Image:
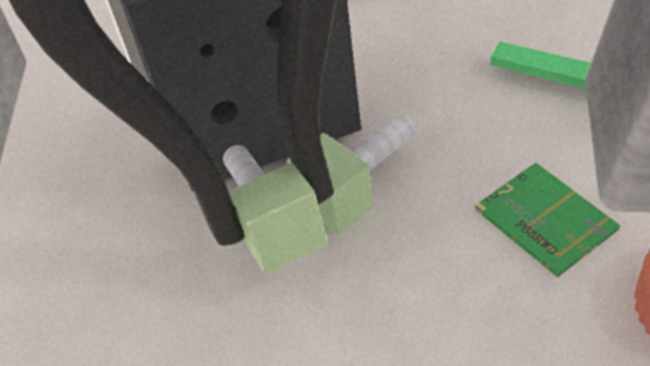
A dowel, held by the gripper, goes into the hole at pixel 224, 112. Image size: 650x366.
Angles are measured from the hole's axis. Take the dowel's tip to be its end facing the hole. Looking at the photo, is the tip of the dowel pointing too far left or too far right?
It's pointing too far left.
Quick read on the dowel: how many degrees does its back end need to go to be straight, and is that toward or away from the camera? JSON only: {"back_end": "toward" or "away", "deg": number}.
{"back_end": "away", "deg": 9}
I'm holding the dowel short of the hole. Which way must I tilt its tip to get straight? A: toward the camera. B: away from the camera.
A
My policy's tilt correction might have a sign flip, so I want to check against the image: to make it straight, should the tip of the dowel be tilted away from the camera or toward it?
The tip should be tilted toward the camera.
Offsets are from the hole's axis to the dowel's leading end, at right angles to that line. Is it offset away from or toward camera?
Away
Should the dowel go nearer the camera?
Yes
